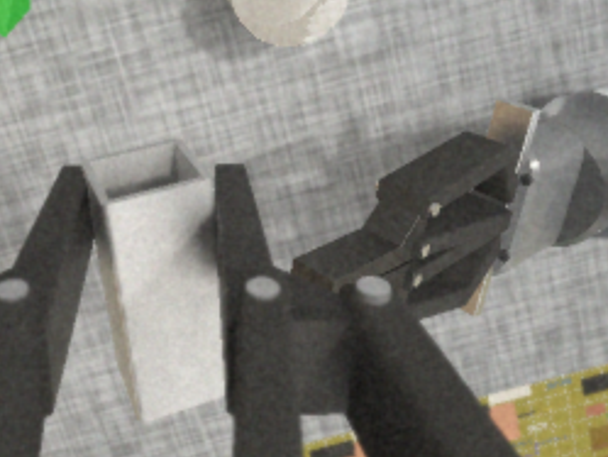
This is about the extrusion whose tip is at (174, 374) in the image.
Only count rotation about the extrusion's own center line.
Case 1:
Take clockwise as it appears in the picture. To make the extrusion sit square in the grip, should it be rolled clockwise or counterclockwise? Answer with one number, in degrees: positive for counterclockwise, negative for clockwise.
-18

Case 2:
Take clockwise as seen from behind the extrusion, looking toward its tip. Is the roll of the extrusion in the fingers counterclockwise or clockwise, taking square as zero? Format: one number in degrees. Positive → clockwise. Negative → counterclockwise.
-18

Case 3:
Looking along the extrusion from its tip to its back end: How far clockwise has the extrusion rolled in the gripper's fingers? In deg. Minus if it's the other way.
18
